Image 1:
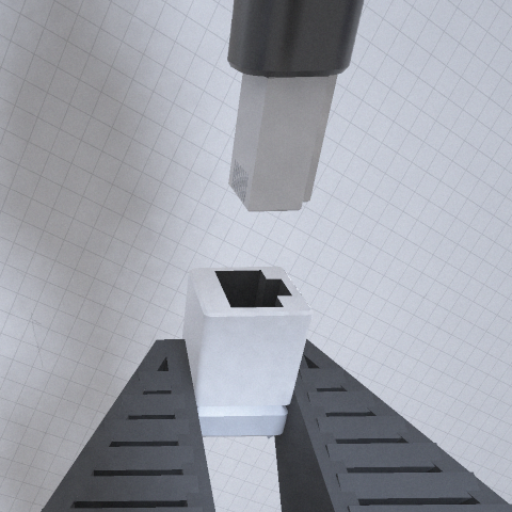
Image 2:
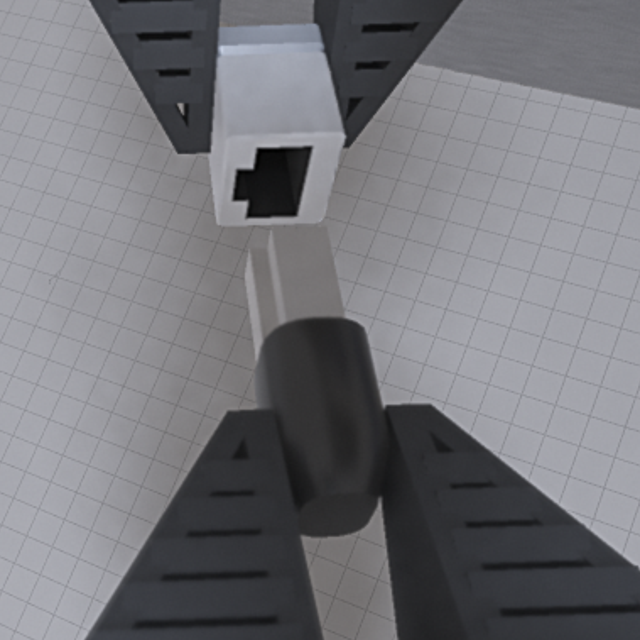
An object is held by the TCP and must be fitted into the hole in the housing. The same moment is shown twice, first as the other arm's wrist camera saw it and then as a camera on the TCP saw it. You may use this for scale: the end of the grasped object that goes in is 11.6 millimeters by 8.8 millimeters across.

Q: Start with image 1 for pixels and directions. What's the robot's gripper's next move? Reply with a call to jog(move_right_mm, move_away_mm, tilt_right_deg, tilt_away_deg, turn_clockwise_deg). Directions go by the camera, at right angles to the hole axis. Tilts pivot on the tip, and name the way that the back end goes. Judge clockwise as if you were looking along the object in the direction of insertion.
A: jog(0.0, 0.0, 0, 0, 0)
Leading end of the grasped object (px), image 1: (262, 197)
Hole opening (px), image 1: (246, 287)
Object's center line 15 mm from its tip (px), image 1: (283, 68)
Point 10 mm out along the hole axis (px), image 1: (258, 221)
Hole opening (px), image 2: (277, 183)
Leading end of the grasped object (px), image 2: (290, 259)
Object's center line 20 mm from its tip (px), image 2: (314, 393)
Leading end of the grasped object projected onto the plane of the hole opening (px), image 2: (277, 183)
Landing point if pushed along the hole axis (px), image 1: (246, 287)
